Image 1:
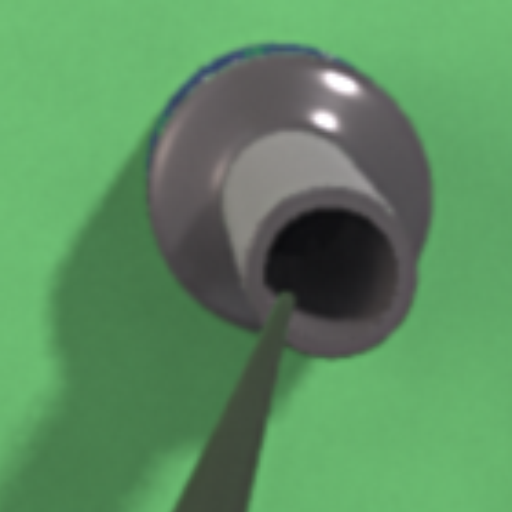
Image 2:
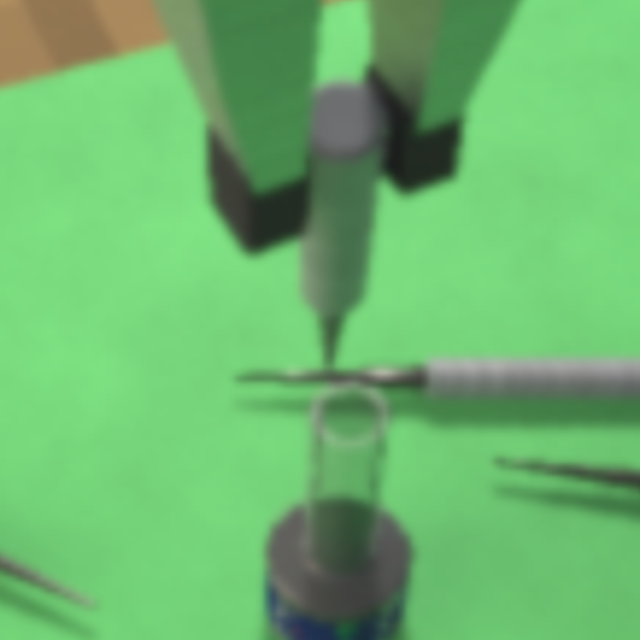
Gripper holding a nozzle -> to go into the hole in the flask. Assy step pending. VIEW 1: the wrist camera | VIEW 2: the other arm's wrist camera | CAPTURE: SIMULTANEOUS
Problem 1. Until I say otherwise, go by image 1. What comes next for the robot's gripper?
Swing the nozzle's tail end 13.1° to the right and 17.5° toward the top of the picture, pivoting on its tip. Move the nozzle 5 mm to the right. Then guide it straight in.
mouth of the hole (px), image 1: (331, 273)
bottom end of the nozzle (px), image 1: (286, 299)
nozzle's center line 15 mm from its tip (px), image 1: (254, 390)
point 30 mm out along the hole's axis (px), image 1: (365, 338)
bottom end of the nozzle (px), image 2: (328, 365)
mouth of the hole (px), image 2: (350, 414)
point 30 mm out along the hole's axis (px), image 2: (357, 318)
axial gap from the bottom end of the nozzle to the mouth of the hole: 19 mm
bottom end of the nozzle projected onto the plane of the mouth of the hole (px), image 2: (325, 422)
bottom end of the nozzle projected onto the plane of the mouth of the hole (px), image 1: (272, 262)
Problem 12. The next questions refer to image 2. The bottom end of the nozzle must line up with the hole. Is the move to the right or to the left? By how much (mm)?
5 mm right
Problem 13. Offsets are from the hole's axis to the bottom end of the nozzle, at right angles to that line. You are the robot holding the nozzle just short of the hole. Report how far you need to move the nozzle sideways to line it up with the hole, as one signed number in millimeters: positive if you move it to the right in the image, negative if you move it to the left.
+5 mm
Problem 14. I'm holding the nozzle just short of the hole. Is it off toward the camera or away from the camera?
It's off toward the camera.
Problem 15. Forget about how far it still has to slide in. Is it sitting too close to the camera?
Yes
